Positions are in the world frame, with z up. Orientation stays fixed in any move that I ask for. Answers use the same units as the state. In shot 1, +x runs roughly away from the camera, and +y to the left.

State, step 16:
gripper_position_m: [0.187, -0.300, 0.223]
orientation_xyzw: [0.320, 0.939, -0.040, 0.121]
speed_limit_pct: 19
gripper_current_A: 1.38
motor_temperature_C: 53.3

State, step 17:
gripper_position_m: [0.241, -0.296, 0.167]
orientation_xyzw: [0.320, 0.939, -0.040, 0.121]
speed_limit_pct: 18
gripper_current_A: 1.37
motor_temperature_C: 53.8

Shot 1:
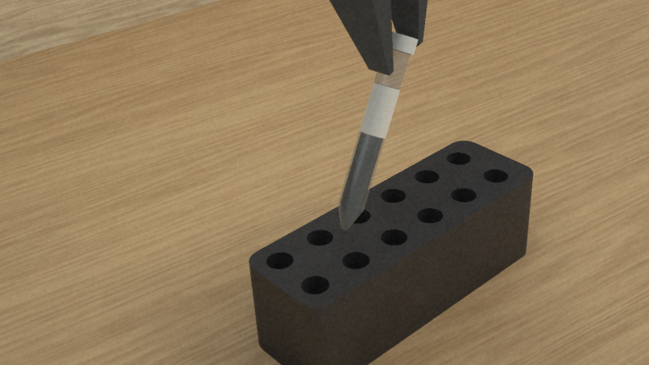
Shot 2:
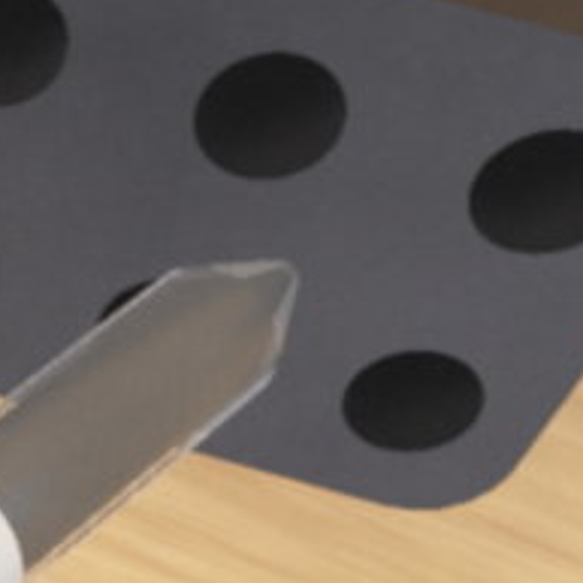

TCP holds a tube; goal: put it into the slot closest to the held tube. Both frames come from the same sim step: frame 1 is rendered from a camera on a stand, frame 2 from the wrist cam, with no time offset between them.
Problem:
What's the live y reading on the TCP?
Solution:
-0.296 m

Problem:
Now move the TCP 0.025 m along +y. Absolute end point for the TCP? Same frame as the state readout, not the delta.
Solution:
[0.241, -0.271, 0.167]

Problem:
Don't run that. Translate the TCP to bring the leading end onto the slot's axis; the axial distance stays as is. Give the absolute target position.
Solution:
[0.240, -0.302, 0.167]

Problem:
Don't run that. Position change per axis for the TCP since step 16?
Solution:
[0.054, 0.004, -0.056]
